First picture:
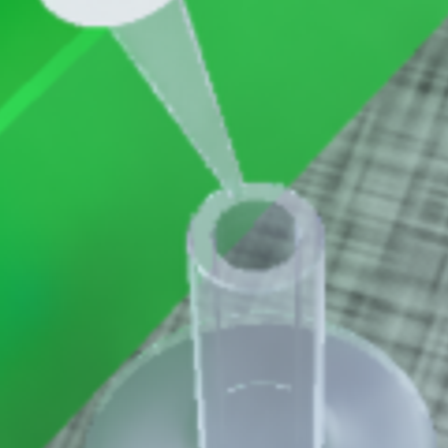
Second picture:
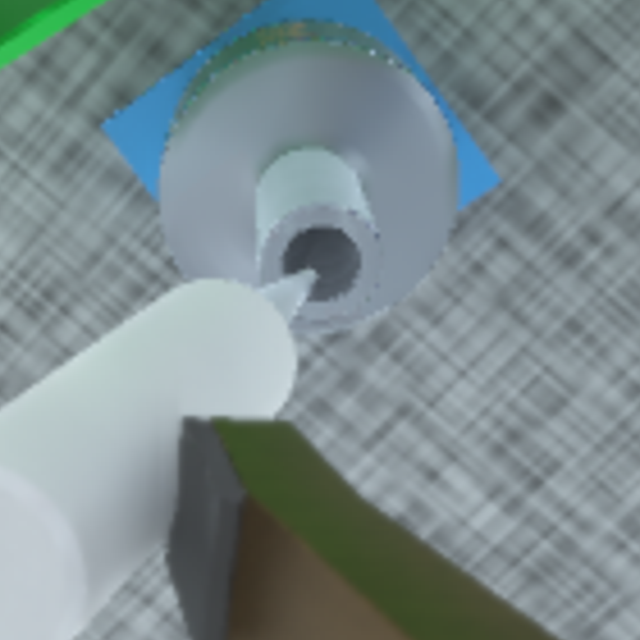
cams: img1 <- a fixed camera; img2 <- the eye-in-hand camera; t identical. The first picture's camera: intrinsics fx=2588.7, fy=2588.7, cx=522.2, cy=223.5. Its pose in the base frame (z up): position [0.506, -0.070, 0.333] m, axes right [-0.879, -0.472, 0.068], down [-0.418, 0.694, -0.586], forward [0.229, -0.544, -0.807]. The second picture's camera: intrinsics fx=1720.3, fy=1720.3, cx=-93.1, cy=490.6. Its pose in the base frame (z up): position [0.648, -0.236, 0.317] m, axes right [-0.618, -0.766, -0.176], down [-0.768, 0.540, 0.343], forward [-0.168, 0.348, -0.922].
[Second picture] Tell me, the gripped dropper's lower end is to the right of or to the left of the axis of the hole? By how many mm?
1.9 mm left

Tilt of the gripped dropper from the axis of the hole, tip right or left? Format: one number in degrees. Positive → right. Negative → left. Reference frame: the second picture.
15

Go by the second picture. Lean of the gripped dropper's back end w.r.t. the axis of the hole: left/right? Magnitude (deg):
15 degrees left
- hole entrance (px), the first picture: (255, 235)
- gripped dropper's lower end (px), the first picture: (237, 191)
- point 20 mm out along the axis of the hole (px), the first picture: (253, 127)
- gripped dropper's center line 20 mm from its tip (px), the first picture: (187, 92)
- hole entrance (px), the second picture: (321, 263)
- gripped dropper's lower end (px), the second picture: (309, 275)
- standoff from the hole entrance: 8.7 mm
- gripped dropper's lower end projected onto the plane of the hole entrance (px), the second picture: (306, 260)
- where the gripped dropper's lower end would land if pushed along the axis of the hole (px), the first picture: (239, 237)

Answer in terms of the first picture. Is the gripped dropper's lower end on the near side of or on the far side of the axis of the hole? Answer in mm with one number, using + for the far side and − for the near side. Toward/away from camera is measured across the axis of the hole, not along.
-0.2
